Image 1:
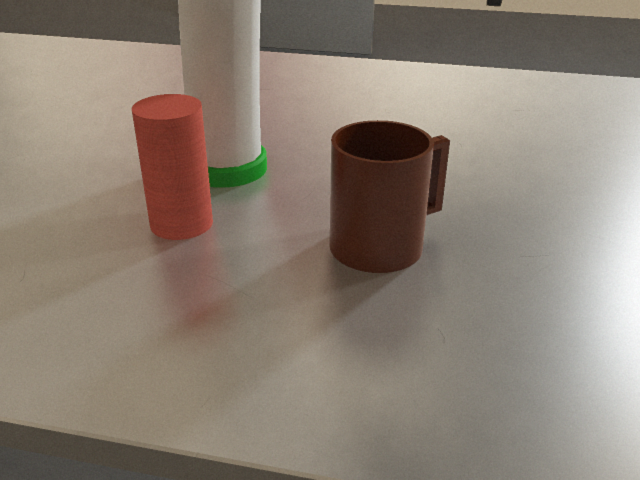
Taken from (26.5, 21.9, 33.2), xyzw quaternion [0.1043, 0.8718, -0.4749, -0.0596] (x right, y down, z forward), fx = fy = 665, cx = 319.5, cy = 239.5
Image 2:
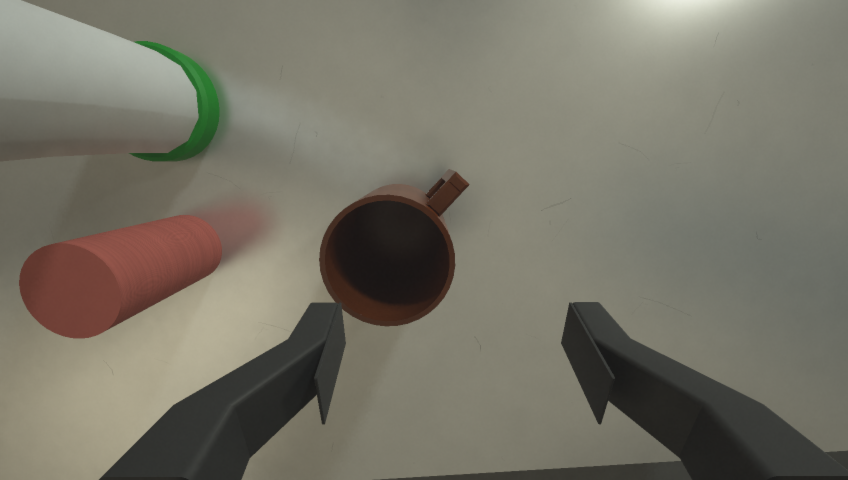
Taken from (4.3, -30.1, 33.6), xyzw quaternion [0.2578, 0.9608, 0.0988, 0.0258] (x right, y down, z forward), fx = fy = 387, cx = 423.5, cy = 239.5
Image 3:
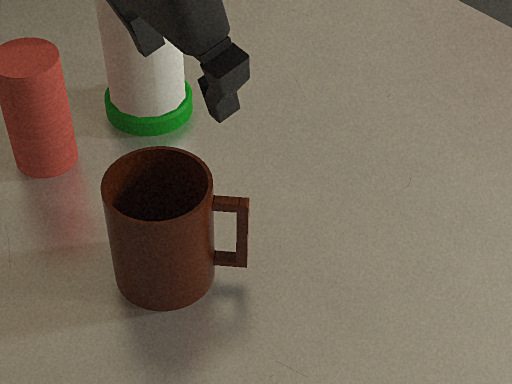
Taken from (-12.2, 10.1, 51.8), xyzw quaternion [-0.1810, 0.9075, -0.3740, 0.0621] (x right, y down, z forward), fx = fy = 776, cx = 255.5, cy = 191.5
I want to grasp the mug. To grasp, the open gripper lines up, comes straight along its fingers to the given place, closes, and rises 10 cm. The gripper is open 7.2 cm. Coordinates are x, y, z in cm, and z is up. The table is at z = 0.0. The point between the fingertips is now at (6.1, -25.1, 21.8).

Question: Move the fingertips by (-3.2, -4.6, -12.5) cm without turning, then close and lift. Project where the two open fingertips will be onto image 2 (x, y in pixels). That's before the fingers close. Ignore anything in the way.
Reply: (388, 153) and (505, 153)

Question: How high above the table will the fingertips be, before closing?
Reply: 9.3 cm

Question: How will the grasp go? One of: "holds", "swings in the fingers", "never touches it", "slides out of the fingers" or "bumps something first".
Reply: never touches it

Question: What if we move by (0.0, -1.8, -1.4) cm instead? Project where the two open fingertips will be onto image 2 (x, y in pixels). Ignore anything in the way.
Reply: (324, 266) and (529, 266)

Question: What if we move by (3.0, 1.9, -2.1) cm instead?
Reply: (316, 375) and (498, 375)
